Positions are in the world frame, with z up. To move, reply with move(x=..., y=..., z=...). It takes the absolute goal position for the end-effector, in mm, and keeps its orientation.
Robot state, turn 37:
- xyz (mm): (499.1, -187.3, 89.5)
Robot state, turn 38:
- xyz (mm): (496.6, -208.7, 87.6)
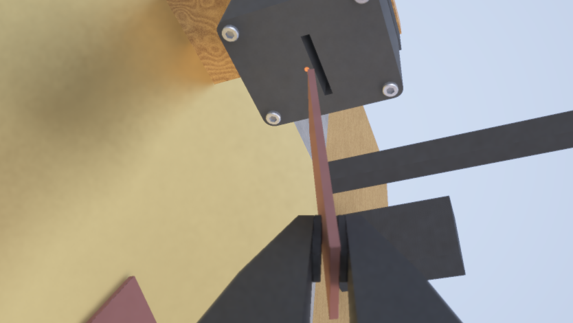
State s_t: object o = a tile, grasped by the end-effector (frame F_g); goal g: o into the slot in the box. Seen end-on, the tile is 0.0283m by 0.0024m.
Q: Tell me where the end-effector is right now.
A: (496.6, -208.7, 87.6)
